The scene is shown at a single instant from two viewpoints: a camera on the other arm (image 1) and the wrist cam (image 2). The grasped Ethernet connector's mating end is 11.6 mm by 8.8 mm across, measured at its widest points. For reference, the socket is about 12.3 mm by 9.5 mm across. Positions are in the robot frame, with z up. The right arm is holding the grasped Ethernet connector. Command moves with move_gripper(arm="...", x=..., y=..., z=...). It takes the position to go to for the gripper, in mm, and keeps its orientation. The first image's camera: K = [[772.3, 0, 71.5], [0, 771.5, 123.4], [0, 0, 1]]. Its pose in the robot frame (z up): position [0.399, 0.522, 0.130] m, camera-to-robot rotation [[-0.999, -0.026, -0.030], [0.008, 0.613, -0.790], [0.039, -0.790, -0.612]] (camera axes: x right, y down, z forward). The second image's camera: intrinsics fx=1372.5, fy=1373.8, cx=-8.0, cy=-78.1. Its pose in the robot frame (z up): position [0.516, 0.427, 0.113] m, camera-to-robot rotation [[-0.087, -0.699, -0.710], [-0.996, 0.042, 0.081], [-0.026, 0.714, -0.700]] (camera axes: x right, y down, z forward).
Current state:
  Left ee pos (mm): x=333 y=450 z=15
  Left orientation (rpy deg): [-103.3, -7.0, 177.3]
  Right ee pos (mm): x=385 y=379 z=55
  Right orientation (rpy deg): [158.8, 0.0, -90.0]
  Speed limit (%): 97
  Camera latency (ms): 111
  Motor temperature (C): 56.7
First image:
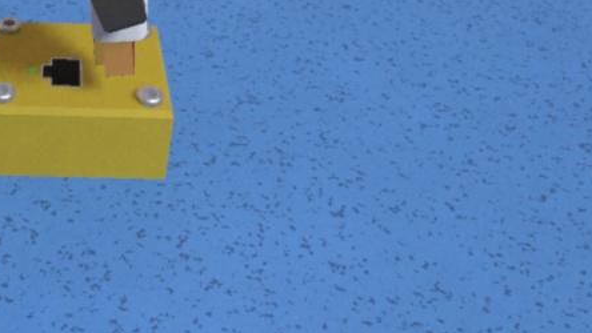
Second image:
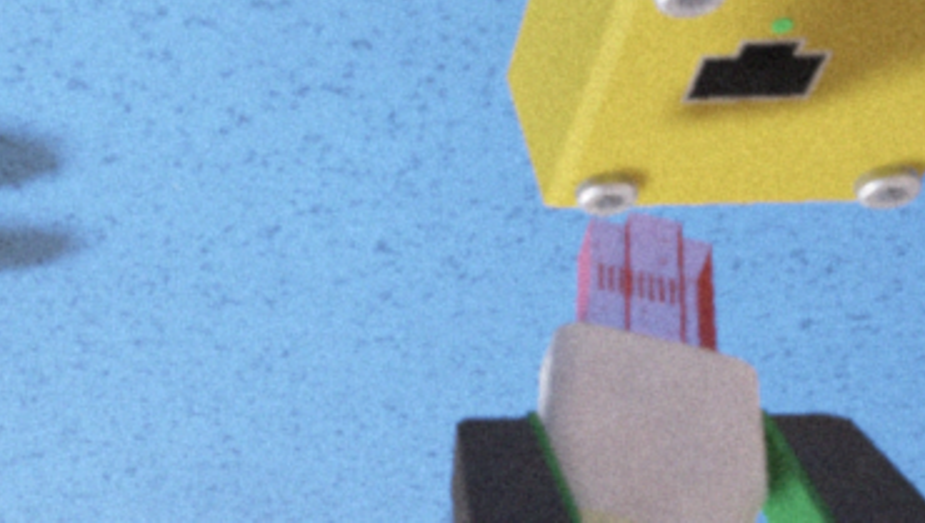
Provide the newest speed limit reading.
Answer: 97%

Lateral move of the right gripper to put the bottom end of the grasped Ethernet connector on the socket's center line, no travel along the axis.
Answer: move_gripper(arm="right", x=397, y=367, z=55)
